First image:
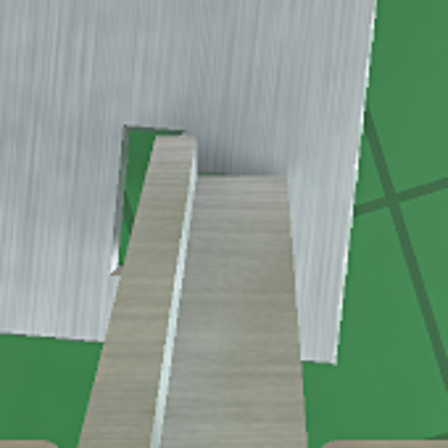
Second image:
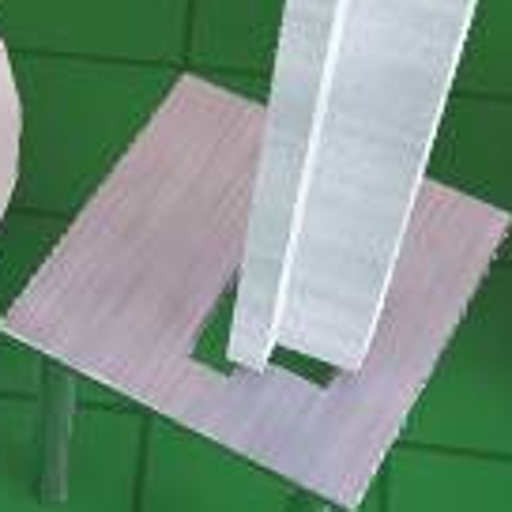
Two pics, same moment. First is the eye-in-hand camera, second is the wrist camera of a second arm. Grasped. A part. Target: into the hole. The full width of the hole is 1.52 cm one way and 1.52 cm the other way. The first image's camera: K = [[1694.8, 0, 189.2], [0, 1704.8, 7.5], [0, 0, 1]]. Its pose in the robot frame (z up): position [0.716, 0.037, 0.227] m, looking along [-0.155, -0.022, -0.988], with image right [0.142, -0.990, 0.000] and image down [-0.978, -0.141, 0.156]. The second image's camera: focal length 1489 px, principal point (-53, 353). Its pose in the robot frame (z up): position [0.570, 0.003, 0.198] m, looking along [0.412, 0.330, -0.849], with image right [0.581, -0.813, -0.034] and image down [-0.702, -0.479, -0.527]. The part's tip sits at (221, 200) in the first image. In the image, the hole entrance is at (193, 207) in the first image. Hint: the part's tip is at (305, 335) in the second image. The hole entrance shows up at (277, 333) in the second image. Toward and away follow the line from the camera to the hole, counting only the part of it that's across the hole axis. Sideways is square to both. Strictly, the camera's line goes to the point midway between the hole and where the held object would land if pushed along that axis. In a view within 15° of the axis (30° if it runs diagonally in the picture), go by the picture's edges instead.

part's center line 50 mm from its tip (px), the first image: (209, 368)
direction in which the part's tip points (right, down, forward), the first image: [0.04, -0.15, 0.99]
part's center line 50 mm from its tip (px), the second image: (380, 26)
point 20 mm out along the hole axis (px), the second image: (306, 232)
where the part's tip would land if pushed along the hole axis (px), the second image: (304, 337)
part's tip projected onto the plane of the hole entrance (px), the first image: (221, 199)

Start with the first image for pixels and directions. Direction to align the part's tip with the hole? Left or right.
left

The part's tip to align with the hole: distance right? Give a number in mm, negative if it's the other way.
-3

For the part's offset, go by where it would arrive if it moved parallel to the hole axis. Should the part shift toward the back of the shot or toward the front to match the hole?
Toward the back

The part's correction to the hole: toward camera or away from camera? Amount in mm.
Away from camera, 1 mm.

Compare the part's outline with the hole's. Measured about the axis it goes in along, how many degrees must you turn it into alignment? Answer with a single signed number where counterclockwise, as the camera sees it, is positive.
-5 degrees

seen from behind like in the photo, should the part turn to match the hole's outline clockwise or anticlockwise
clockwise

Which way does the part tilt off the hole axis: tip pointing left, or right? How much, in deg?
right, 2°

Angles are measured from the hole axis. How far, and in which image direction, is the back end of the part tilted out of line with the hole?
2° to the left

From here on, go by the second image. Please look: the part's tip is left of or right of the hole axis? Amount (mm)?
right, 3 mm

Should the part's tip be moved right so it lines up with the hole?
no
